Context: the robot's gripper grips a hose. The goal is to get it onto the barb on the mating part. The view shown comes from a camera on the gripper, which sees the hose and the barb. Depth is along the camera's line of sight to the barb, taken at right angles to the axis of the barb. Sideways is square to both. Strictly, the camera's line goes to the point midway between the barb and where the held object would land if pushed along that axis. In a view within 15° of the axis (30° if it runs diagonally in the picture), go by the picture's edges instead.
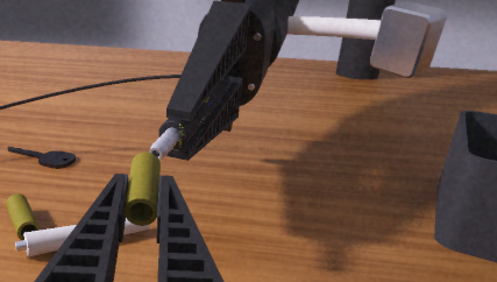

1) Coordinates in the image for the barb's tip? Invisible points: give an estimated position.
[155, 154]
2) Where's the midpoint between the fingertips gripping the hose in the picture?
[143, 187]
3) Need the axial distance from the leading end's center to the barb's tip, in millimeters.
10.7 mm
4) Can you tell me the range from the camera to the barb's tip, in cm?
20.3 cm
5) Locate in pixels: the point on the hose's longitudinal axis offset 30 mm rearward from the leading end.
[141, 207]
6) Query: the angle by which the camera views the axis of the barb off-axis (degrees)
31.1 deg
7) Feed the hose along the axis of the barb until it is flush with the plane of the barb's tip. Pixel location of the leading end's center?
[155, 154]
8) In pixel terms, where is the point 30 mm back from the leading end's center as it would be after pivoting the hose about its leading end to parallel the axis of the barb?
[115, 197]
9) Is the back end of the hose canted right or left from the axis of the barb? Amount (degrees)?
Right, 17.8 deg
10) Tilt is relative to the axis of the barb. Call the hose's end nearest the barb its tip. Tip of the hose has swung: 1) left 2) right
1
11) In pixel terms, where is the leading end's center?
[146, 164]
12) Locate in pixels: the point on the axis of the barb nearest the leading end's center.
[146, 164]
